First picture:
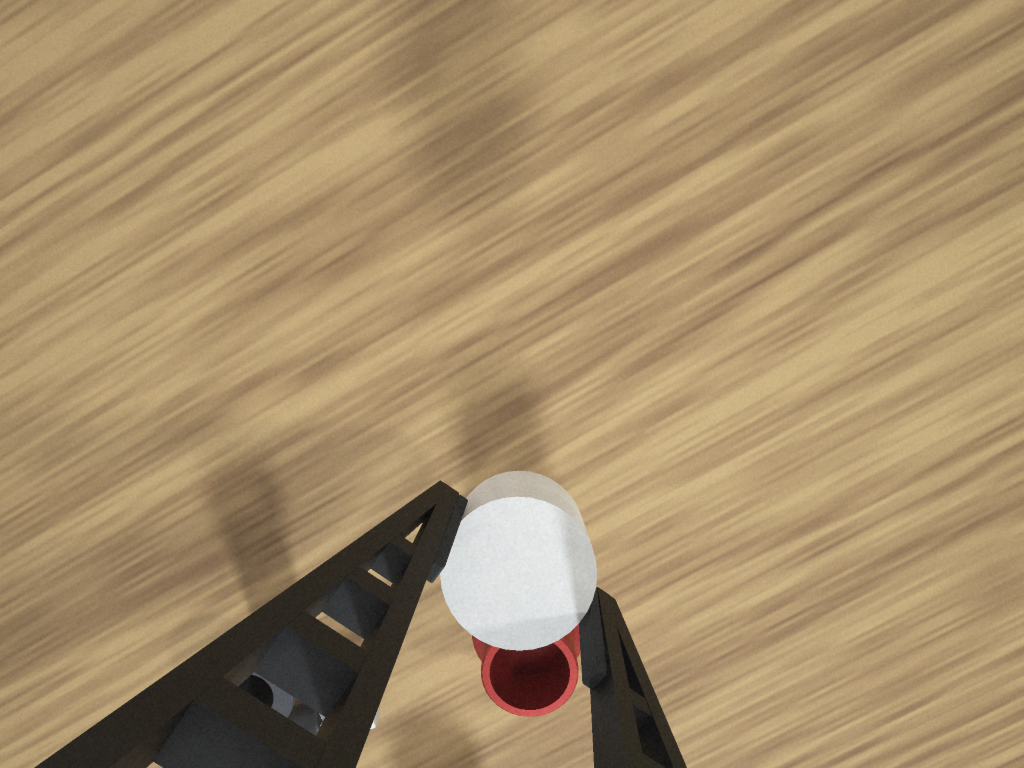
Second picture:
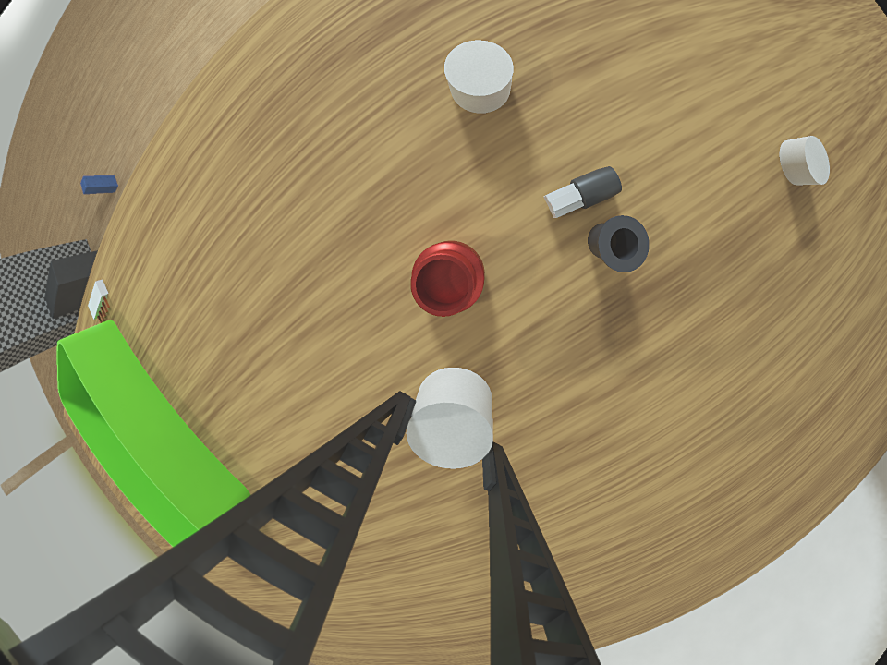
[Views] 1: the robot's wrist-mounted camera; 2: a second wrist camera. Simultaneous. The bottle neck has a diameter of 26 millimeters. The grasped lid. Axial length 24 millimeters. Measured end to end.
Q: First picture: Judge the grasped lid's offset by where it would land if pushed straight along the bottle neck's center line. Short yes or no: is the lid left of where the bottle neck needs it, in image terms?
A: Yes
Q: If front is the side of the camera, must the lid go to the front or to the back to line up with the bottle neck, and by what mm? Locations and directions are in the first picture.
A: To the back, 44.0 mm.
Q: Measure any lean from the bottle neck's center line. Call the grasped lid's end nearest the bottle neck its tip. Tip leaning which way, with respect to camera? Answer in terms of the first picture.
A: Away from the camera.
